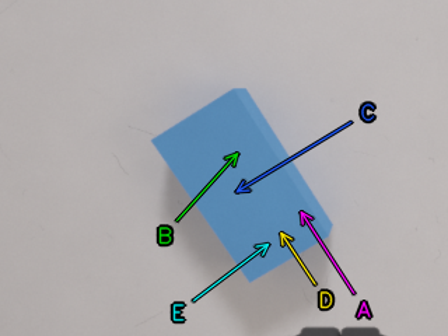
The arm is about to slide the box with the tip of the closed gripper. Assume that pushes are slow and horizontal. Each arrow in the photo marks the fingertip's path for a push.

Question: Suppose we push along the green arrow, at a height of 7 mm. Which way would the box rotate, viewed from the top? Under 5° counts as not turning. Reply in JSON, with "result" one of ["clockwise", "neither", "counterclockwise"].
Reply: {"result": "clockwise"}
